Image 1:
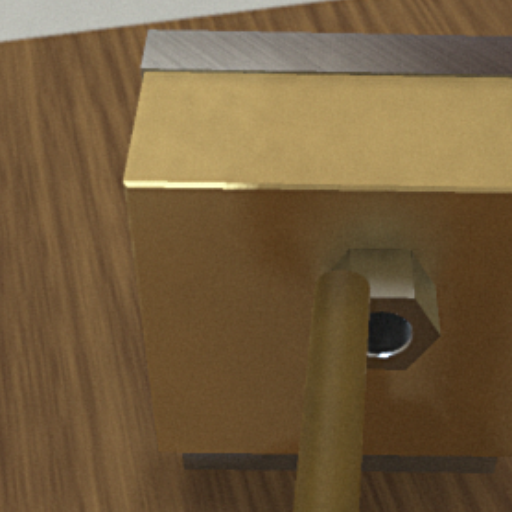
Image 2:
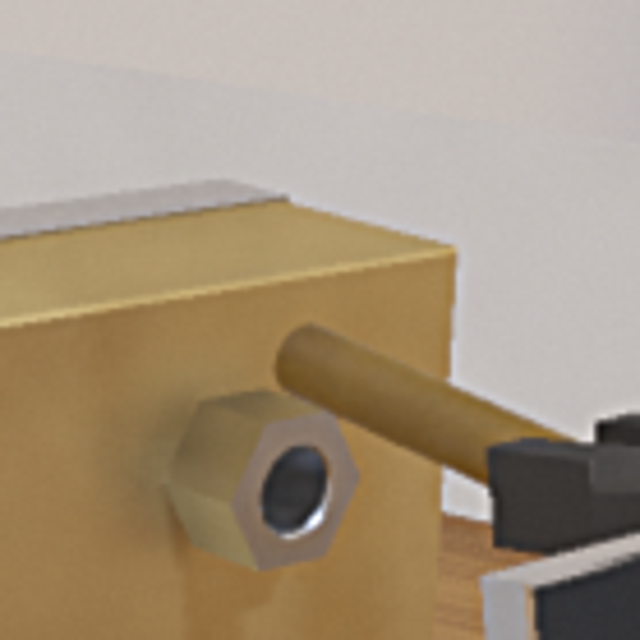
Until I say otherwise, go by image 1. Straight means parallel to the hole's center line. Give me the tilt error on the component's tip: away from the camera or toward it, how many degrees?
Toward the camera, 4°

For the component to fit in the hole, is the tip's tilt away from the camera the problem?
No

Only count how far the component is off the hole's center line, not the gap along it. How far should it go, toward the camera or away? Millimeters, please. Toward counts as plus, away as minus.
-20 mm

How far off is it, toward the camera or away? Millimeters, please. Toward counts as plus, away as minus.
+20 mm

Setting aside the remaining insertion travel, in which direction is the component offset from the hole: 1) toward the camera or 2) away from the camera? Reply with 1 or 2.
1

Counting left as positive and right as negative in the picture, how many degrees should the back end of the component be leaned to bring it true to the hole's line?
-4°

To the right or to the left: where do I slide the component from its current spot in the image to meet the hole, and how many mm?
To the right, 6 mm

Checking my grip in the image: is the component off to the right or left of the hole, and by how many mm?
Left, 6 mm

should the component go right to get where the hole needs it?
yes
